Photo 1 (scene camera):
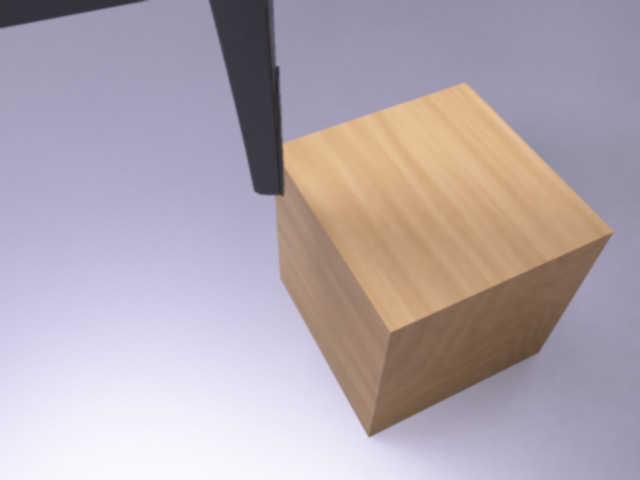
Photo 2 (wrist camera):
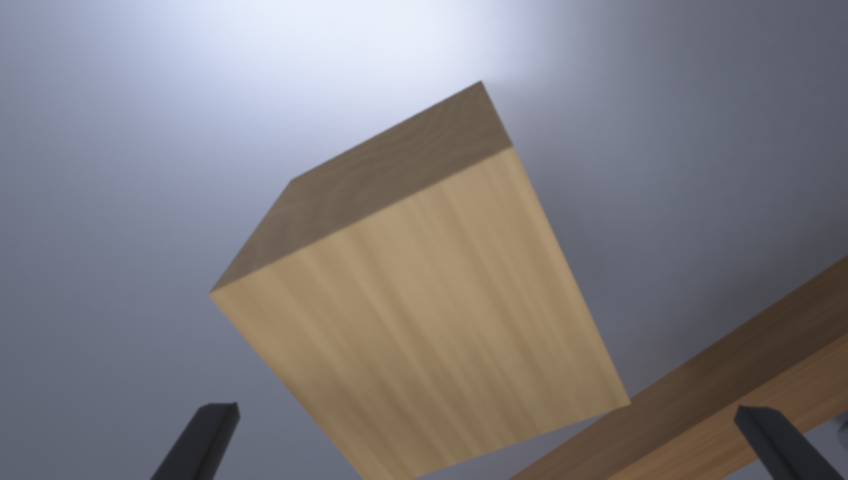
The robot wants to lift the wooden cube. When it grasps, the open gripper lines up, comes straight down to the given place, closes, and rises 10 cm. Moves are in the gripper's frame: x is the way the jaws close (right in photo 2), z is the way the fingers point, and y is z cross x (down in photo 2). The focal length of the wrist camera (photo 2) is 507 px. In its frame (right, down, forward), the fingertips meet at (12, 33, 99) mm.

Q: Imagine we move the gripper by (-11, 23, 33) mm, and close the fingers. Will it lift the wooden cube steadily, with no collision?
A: No.

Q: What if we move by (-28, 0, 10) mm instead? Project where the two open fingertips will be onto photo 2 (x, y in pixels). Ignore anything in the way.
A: (125, 374) and (577, 376)

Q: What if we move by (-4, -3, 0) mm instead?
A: (215, 399) and (717, 402)

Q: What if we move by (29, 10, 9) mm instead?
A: (392, 415) and (838, 418)

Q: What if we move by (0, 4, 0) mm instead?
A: (242, 424) and (730, 427)

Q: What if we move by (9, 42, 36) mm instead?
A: (334, 423) and (663, 425)
